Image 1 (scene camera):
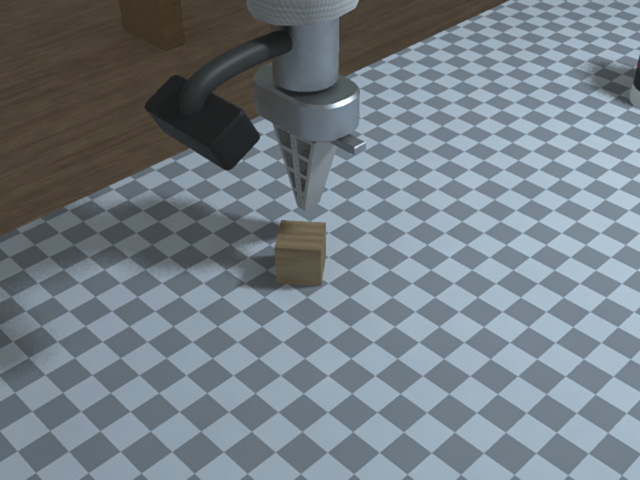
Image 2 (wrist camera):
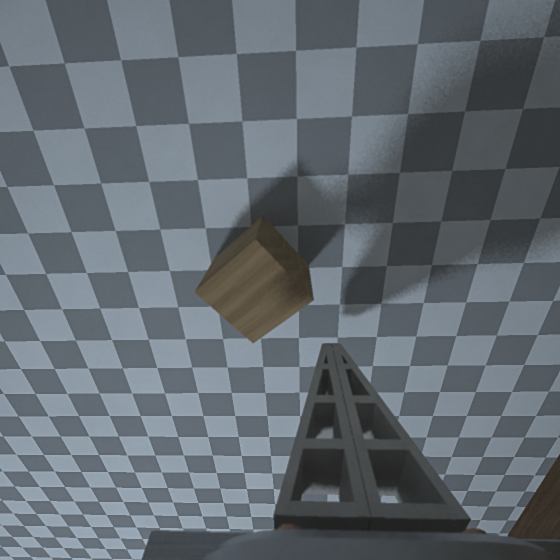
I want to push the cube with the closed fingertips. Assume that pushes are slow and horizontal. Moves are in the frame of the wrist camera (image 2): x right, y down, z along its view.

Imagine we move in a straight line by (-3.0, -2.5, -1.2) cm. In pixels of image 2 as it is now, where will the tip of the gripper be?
(256, 300)

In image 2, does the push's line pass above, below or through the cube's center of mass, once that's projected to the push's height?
Below it

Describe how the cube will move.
It slides, and turns clockwise by about 20° (seen from above).

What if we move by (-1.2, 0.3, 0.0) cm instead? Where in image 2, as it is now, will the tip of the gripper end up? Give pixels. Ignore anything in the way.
(301, 363)

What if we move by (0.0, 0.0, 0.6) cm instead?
(327, 352)
